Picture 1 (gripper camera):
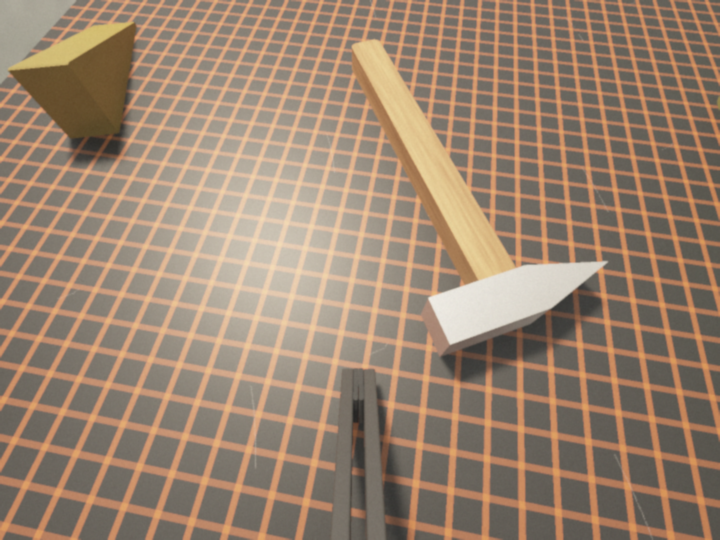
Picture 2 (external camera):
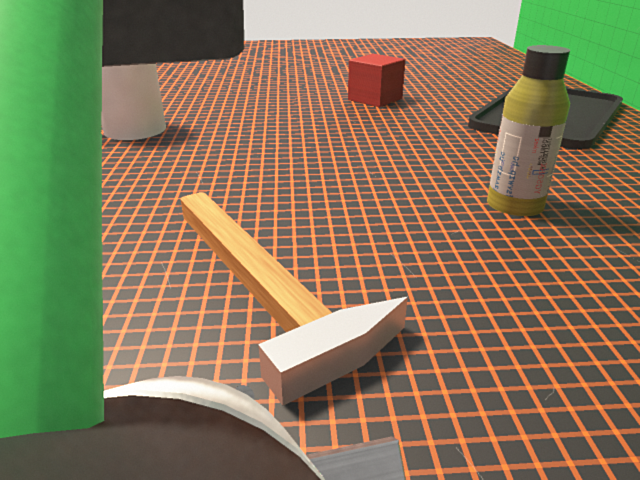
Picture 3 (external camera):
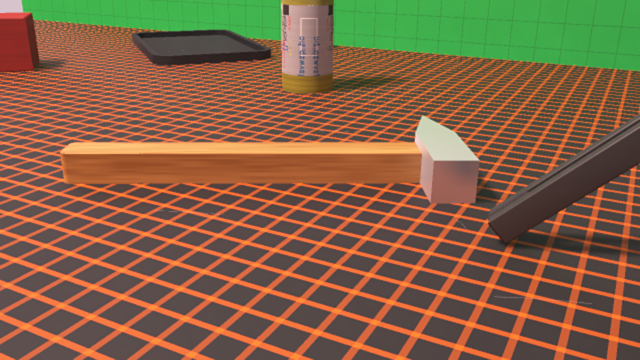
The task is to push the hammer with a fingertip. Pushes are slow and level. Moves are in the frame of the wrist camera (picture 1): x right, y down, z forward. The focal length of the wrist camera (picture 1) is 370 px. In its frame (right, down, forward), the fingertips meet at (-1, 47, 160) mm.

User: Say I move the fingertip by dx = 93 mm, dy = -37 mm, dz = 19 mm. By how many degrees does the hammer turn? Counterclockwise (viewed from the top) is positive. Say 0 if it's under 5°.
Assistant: 45

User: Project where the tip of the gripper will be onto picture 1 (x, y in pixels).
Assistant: (552, 291)

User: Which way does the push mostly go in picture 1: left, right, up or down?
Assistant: right

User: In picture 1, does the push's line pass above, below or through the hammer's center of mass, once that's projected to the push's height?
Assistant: Below it

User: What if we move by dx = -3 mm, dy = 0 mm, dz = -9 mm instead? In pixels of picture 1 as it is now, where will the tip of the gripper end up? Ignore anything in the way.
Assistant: (352, 385)

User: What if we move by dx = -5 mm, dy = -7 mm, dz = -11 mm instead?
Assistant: (345, 370)
